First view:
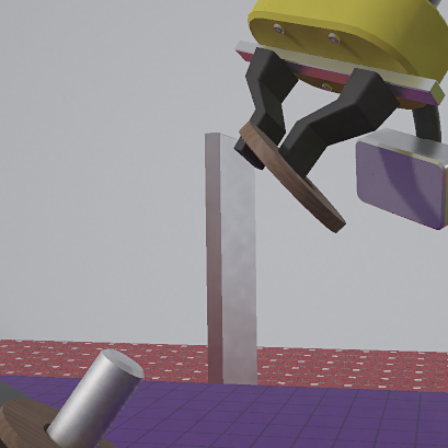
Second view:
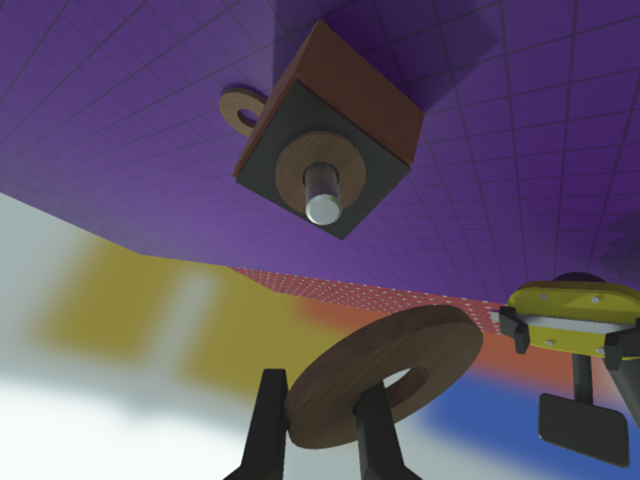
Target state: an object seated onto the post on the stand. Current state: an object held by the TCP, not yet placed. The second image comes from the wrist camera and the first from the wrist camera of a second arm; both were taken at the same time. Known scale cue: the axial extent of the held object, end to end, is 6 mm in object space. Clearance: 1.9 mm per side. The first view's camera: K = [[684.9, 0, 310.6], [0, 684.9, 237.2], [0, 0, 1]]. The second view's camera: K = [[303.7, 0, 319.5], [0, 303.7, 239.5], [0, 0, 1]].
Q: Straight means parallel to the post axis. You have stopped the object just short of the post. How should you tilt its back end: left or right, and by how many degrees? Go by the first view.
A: Left, 12°

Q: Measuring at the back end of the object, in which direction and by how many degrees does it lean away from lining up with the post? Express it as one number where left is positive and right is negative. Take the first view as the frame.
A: -12°

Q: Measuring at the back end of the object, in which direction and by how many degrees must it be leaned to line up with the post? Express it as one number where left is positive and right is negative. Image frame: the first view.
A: +12°

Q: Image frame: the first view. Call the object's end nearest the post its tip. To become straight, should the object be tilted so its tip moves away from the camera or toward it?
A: It should be tilted so its tip moves toward the camera.

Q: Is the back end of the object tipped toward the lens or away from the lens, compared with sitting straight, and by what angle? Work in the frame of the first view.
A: Toward the lens, 14°

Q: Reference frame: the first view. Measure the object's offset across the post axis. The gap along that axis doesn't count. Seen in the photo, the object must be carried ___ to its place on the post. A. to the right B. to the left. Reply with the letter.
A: B
